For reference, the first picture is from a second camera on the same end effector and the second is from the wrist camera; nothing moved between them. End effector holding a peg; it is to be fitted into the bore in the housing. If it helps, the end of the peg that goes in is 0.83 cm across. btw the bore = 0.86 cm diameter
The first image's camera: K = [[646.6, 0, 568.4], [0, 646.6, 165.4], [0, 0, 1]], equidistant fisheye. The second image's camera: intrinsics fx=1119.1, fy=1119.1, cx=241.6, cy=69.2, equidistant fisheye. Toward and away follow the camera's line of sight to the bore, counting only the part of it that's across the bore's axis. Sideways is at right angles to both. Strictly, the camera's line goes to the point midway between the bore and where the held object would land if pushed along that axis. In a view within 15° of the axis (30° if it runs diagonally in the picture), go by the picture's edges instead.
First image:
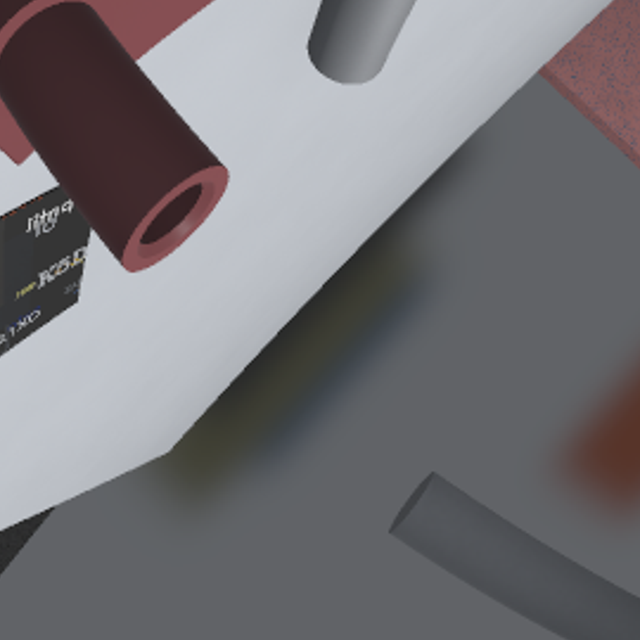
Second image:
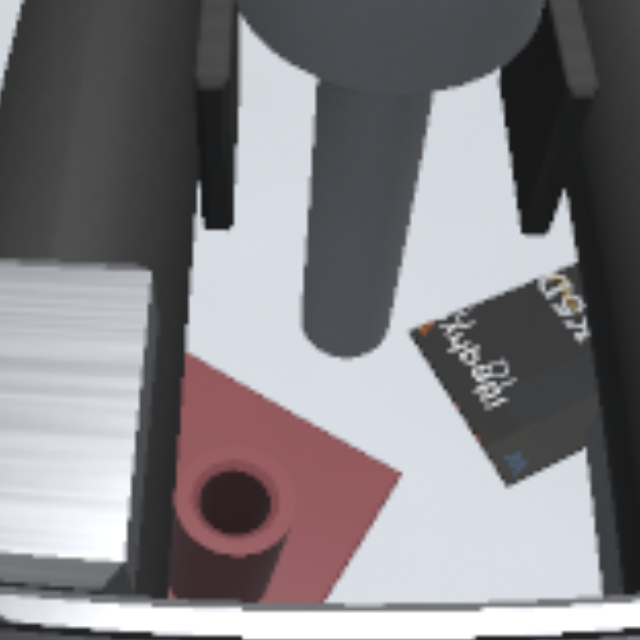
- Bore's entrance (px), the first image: (176, 220)
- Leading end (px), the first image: (411, 502)
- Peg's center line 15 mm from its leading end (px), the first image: (527, 576)
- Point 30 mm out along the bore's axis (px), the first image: (398, 438)
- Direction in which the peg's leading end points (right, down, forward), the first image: [-0.80, -0.61, 0.00]
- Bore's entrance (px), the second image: (235, 499)
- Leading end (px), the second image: (345, 319)
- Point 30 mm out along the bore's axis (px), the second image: (266, 374)
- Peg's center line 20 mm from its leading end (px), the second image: (362, 191)
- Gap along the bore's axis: 36.2 mm
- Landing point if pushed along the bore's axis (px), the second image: (291, 481)
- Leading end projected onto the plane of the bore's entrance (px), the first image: (159, 261)
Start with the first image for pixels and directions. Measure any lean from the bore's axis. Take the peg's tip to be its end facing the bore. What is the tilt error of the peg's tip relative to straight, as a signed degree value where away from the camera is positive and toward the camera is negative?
+6°
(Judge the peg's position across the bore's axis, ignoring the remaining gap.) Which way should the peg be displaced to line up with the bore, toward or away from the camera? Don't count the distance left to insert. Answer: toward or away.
toward
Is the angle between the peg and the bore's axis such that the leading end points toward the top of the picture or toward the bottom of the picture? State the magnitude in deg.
Down, 4°
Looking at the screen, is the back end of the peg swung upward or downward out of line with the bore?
upward
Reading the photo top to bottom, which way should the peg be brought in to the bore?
Toward the top
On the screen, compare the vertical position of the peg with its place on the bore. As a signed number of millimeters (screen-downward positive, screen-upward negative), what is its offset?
+4.2 mm
